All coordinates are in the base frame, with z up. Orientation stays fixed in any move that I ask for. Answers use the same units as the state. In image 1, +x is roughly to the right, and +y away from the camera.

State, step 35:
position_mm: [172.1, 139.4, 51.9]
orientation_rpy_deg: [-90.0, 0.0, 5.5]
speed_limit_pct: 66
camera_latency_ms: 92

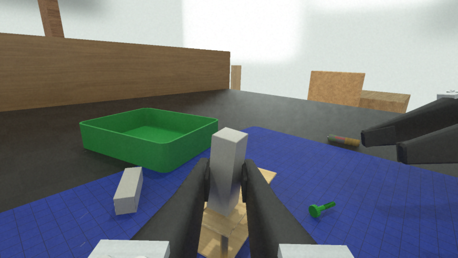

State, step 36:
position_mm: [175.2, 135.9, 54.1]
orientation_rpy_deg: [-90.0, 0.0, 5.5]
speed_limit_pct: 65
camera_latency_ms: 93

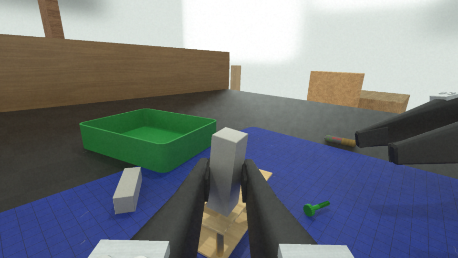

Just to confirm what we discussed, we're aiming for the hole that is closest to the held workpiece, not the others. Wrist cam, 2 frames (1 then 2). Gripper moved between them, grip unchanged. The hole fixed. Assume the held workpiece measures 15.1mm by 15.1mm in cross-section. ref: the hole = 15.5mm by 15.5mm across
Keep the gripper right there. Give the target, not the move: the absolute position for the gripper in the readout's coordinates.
[175.2, 135.9, 54.1]
